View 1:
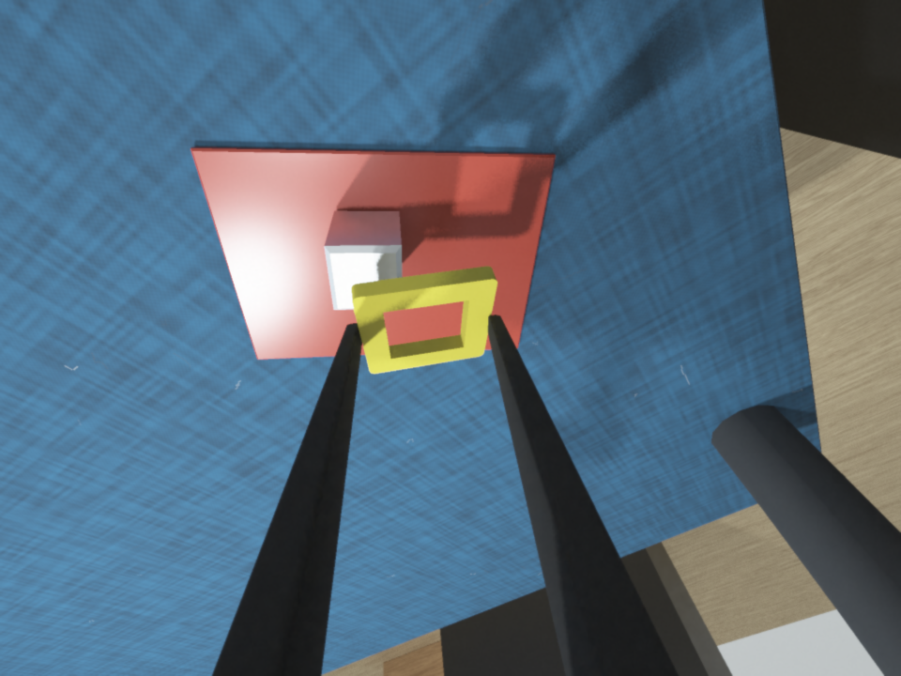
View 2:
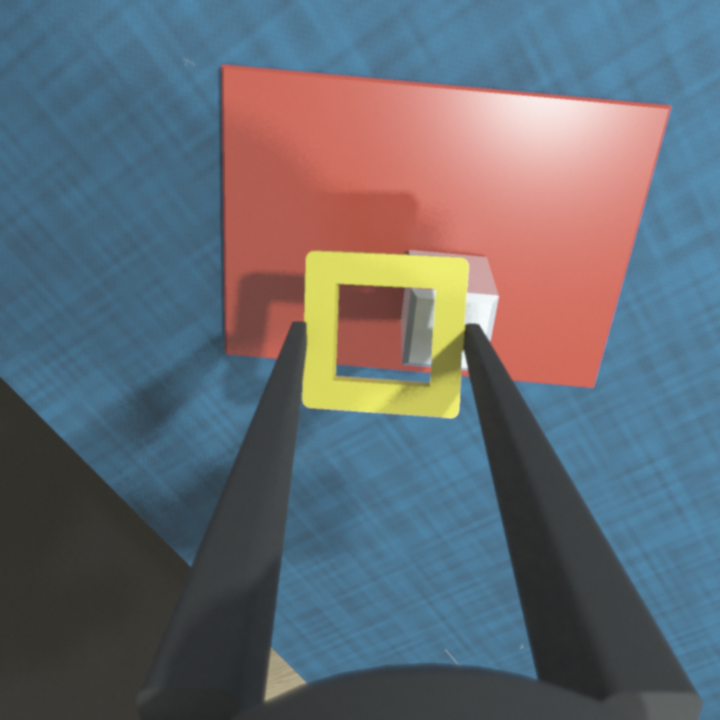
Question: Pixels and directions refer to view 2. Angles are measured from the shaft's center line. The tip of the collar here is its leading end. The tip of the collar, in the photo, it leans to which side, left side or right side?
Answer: right

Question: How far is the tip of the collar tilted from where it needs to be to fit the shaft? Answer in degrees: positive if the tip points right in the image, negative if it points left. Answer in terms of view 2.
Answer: +3°

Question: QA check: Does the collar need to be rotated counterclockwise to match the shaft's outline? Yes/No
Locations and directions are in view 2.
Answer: No

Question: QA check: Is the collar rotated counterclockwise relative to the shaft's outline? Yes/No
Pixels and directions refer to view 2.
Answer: Yes

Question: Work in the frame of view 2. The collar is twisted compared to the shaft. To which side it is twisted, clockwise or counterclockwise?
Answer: Counterclockwise

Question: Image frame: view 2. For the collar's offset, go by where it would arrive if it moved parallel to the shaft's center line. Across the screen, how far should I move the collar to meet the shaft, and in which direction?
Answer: 18.5 mm to the right

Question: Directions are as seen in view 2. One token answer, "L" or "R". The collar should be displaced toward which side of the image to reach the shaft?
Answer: R

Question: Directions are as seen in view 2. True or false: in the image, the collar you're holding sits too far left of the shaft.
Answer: True

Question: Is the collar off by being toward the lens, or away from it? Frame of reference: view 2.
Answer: Toward the lens, 9.4 mm.

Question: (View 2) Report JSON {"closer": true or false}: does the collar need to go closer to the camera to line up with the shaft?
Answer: {"closer": false}

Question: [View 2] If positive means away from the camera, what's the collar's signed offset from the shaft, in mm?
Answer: -9.4 mm

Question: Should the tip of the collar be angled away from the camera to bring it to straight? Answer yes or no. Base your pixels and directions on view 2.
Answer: no

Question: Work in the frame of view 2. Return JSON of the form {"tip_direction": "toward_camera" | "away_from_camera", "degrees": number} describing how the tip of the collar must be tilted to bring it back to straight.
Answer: {"tip_direction": "toward_camera", "degrees": 18}

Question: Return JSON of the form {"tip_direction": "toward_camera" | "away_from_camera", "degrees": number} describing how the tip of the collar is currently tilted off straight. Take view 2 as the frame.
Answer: {"tip_direction": "away_from_camera", "degrees": 18}
